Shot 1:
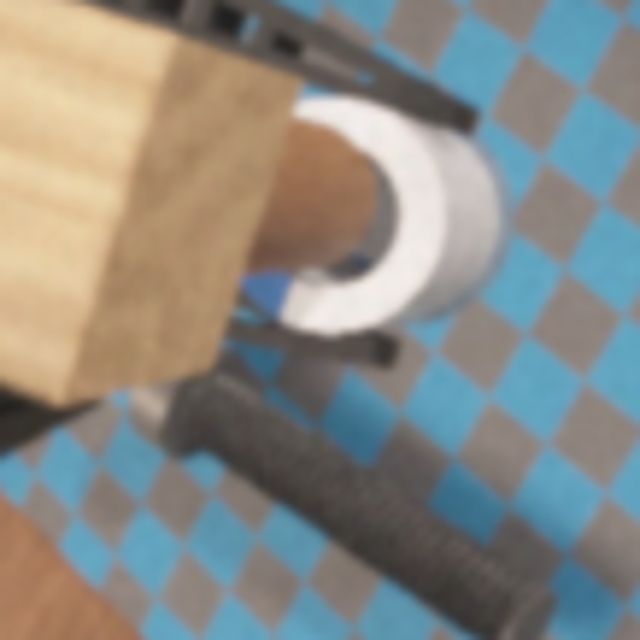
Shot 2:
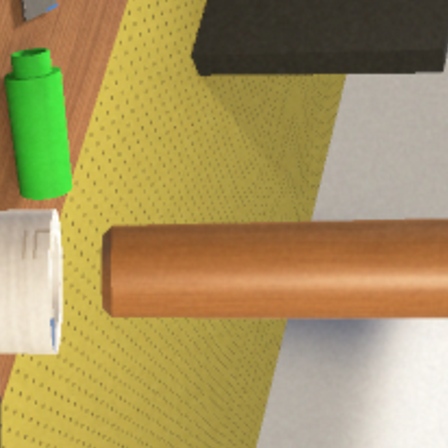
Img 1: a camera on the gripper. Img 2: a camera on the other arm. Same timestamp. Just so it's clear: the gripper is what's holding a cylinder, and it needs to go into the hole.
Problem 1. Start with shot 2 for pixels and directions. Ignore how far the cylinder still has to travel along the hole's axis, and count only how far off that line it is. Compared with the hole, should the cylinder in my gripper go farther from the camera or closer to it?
It should go farther from the camera.

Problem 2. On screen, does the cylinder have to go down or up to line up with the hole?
Down

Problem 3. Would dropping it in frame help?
Yes
